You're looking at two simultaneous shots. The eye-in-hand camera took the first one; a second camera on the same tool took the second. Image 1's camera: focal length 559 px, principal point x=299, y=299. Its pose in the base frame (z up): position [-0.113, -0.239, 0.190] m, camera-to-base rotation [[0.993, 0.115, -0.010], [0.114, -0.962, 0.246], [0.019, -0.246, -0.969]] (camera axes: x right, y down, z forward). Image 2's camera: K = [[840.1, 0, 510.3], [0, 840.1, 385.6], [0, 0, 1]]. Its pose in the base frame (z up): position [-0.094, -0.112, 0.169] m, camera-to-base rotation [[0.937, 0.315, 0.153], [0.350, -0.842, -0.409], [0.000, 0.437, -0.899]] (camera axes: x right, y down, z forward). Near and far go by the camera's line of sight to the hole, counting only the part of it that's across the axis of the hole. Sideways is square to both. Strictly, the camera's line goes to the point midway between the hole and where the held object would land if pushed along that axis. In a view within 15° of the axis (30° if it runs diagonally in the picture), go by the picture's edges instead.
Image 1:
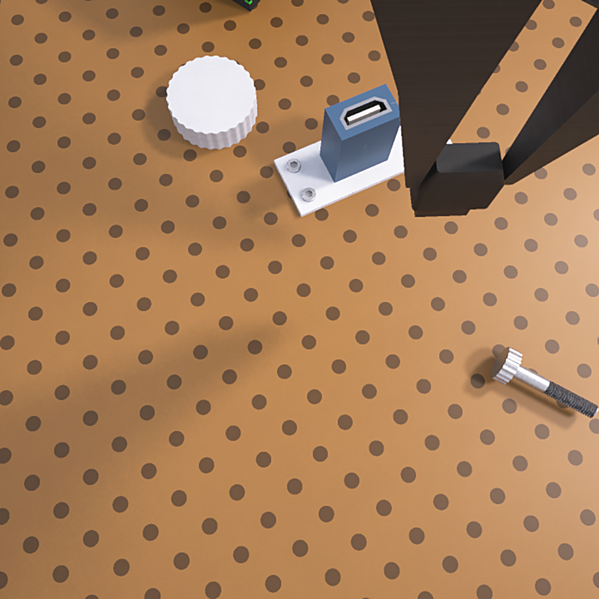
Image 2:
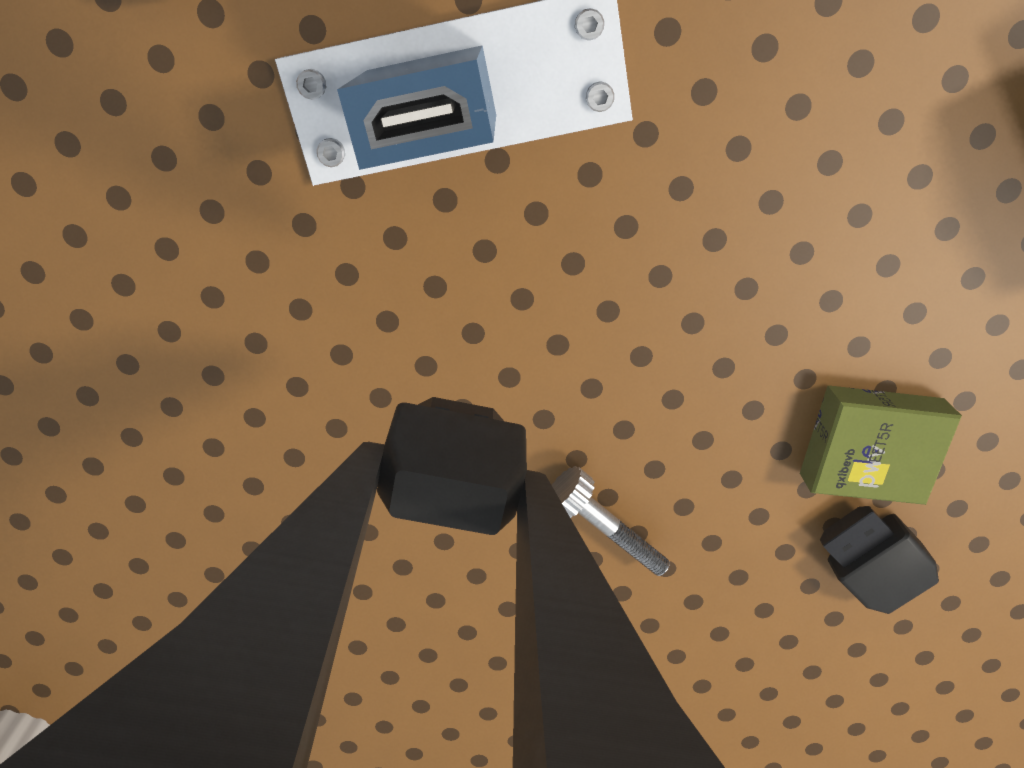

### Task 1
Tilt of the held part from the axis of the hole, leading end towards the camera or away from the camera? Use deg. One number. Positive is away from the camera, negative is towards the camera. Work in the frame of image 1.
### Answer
-2
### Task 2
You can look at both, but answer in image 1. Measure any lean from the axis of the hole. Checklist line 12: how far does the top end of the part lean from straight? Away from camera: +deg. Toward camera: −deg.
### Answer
2°
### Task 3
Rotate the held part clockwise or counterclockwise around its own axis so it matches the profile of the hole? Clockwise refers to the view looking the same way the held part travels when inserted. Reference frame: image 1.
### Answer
counterclockwise
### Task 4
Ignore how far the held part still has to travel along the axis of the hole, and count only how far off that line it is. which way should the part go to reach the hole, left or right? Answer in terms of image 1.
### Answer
left
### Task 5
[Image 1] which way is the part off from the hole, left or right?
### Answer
right
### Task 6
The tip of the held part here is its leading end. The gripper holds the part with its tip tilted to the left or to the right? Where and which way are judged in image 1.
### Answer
The tip is tilted to the right.
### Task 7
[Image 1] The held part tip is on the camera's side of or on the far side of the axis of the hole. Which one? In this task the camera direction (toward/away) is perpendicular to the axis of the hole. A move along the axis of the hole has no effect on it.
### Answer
camera's side
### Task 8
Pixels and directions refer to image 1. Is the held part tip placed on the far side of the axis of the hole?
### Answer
no
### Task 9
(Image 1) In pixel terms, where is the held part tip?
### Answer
x=439, y=209
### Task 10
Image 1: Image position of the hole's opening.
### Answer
x=364, y=111
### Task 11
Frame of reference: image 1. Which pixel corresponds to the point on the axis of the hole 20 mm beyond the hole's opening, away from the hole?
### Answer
x=373, y=71
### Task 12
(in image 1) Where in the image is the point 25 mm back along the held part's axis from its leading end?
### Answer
x=465, y=161
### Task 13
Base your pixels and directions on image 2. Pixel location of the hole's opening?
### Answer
x=416, y=116
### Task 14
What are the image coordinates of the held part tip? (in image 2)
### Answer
x=460, y=414
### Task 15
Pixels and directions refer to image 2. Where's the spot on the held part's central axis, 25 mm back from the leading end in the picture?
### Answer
x=449, y=495
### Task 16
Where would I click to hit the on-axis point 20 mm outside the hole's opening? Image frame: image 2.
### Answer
x=401, y=138
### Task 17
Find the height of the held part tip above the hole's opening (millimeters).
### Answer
17.1 mm
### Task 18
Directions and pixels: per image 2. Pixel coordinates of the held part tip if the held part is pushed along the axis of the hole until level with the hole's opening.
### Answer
x=465, y=369
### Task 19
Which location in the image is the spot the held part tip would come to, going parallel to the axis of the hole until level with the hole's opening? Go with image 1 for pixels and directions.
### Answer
x=424, y=231
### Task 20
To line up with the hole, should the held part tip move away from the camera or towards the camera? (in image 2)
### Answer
towards
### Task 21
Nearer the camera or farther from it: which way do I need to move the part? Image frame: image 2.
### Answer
Nearer the camera.
